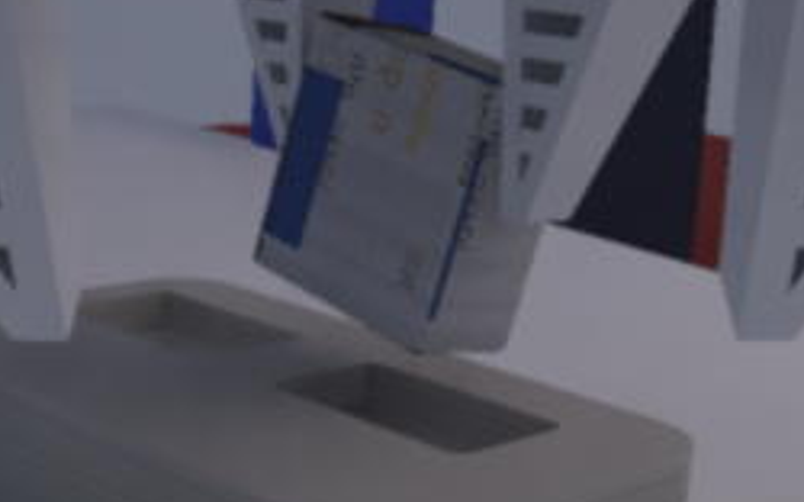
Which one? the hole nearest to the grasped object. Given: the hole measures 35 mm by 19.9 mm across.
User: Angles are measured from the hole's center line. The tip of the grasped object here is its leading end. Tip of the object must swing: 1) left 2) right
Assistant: 2
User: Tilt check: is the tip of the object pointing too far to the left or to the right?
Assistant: left
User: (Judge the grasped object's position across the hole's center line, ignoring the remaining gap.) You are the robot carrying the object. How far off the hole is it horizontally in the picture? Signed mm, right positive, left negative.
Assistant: -5.6 mm
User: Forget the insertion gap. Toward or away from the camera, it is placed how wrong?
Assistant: Too far away from the camera
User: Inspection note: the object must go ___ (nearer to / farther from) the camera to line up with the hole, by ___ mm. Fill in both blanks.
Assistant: Nearer to, 14.8 mm
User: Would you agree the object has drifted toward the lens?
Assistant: No
